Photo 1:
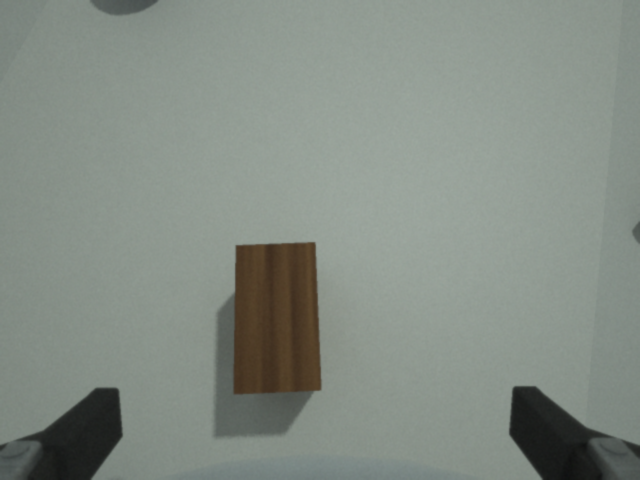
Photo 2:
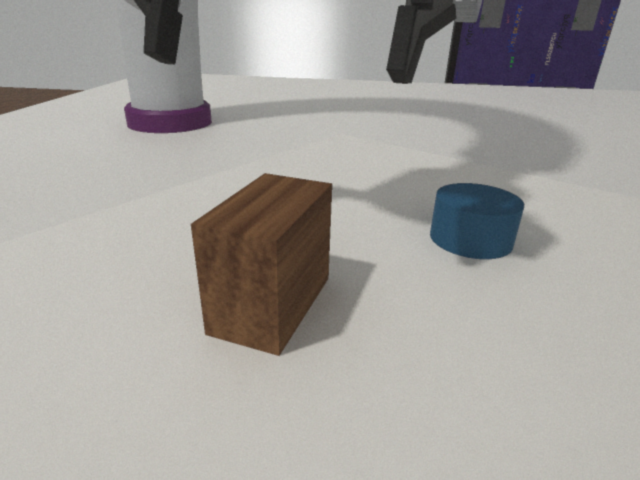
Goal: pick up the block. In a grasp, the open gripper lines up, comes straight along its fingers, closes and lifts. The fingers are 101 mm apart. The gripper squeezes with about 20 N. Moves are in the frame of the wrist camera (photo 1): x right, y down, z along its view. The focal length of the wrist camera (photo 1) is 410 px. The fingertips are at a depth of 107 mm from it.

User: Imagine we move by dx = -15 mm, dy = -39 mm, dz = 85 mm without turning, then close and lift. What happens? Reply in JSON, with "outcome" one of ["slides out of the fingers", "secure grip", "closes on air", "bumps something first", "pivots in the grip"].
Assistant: {"outcome": "secure grip"}

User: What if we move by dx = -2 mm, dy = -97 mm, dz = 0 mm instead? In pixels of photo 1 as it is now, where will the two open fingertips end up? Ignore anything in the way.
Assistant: (112, 38) and (500, 40)

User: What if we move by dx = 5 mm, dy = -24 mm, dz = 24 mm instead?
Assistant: (175, 306) and (492, 305)

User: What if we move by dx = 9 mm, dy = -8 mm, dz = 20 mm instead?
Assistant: (180, 360) and (507, 359)
